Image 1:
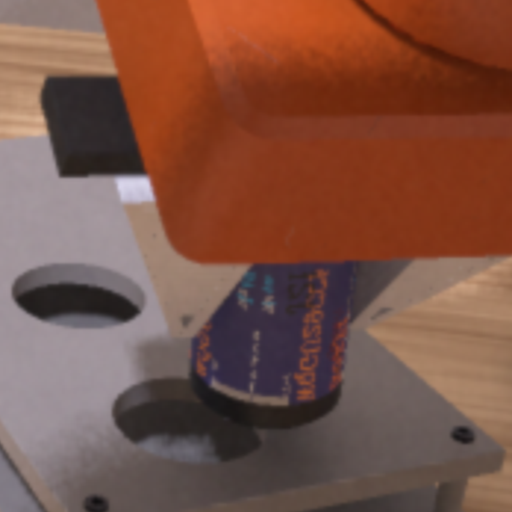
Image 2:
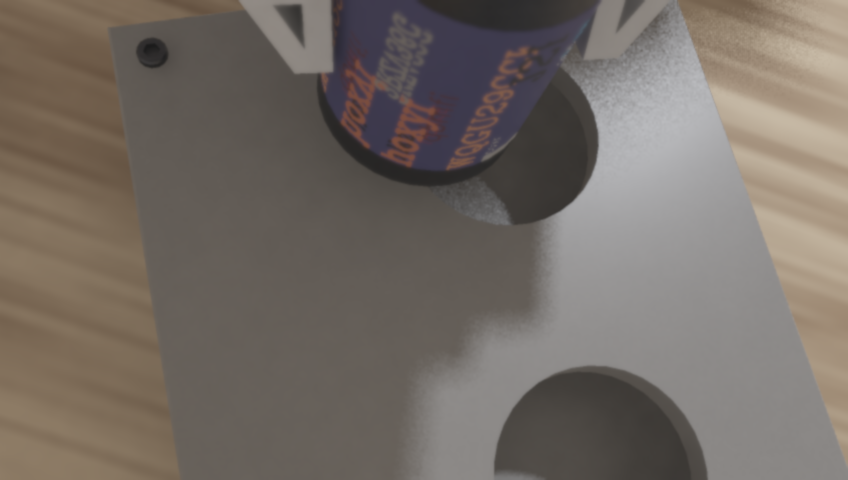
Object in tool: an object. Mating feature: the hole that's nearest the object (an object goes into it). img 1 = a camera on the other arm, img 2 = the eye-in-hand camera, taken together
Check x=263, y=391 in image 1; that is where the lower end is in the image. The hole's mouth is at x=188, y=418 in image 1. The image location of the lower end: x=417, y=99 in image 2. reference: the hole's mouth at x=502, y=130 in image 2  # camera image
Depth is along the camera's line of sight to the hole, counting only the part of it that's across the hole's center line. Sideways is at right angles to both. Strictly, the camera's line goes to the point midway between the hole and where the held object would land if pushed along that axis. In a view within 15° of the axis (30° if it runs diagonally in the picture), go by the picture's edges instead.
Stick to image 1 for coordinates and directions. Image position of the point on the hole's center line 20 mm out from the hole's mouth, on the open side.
x=200, y=326

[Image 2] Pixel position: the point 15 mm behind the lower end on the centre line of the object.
x=441, y=37

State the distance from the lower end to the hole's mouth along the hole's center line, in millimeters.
6.3

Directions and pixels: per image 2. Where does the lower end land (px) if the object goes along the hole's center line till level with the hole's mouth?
x=411, y=119

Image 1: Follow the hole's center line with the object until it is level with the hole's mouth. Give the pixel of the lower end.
x=259, y=419

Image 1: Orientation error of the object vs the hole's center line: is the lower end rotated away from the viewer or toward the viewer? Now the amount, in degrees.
4° away

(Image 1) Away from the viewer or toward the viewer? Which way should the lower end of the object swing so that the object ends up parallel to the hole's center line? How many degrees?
4° toward

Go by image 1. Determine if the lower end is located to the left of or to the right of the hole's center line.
right

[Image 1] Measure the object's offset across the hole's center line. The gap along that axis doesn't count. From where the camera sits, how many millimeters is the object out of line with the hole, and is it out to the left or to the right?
12.8 mm, to the right

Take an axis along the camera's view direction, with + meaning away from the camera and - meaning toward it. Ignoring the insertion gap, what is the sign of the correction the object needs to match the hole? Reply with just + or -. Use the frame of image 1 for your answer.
-

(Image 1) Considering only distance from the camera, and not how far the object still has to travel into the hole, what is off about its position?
It is too far from the camera
